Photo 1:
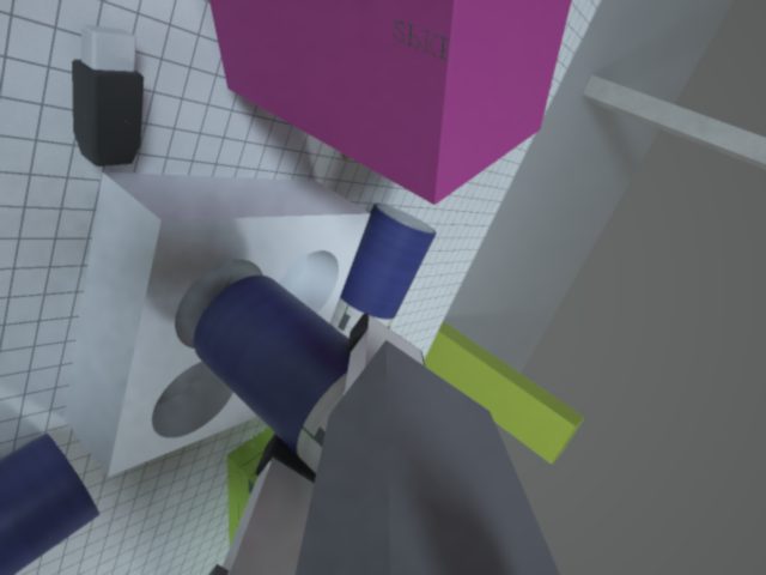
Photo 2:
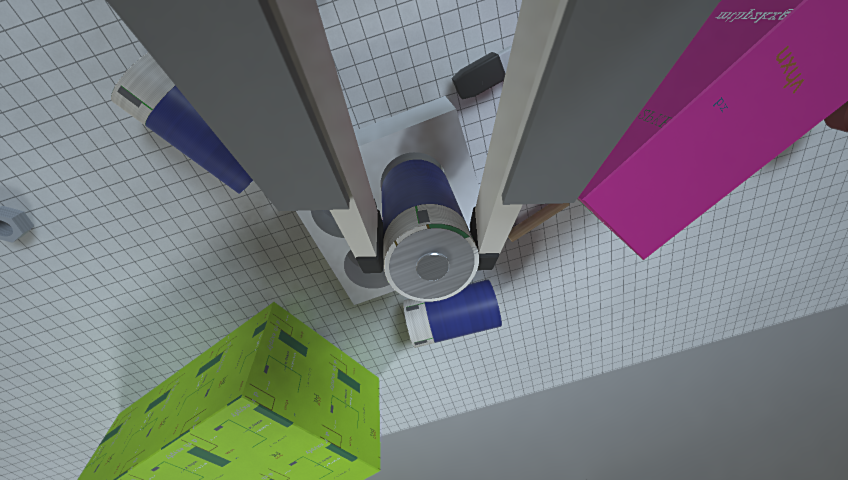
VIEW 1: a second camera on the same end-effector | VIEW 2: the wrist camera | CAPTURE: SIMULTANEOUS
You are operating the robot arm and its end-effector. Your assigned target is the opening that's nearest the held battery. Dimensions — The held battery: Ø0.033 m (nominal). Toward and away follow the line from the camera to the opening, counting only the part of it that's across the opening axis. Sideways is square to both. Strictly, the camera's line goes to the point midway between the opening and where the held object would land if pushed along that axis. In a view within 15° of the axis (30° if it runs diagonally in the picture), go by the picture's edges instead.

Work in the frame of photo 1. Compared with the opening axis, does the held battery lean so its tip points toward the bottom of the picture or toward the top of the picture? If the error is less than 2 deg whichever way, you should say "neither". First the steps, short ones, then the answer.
Tip at (239, 320)
30 mm back along its center line: (303, 376)
If it were straight, that would be at (303, 375)
The difference has a component of 0.3 px toward the bottom of the picture
At about 3.57 px/mm, that's 0.3 / 3.57 = 0.1 mm
Its tail end leans asin(0.1 / 30) = 0° that way
=> neither
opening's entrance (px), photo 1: (222, 305)
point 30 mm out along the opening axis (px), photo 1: (283, 358)
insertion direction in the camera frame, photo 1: [-0.73, -0.50, 0.46]
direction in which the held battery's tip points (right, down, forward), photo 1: [-0.73, -0.51, 0.46]
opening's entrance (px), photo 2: (413, 184)
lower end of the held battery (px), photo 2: (415, 191)
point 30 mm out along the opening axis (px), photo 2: (420, 211)
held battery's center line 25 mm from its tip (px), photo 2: (421, 216)
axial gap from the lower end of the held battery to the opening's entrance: 8.9 mm
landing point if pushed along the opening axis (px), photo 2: (413, 184)
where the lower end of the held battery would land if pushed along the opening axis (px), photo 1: (222, 305)
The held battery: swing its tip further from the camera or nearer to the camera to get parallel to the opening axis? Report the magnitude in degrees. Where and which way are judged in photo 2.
0 deg
